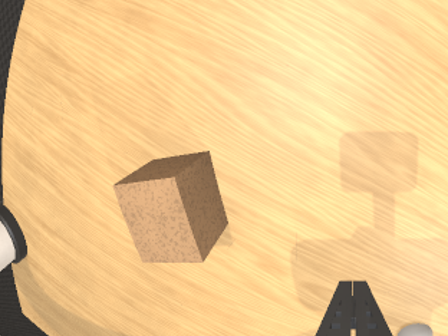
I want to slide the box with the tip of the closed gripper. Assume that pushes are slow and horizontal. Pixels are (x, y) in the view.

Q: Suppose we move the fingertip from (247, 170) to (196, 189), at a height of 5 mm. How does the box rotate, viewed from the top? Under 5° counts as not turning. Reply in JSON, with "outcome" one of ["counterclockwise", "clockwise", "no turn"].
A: {"outcome": "no turn"}
